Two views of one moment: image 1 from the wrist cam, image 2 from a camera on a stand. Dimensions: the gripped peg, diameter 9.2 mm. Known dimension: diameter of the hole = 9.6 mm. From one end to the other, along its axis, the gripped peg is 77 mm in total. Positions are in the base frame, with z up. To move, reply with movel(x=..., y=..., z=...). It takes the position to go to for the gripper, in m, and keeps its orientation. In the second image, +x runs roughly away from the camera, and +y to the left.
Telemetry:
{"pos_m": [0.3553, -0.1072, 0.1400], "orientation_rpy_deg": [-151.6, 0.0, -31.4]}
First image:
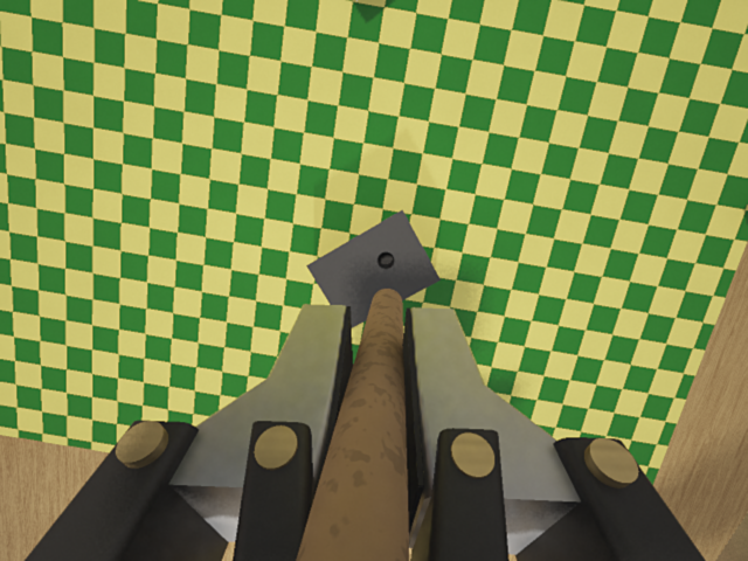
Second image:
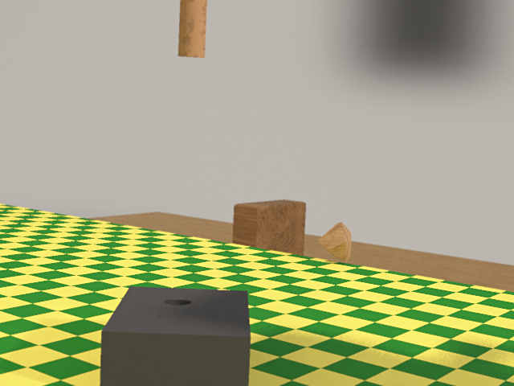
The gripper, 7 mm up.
movel(x=0.3553, y=-0.1072, z=0.1470)
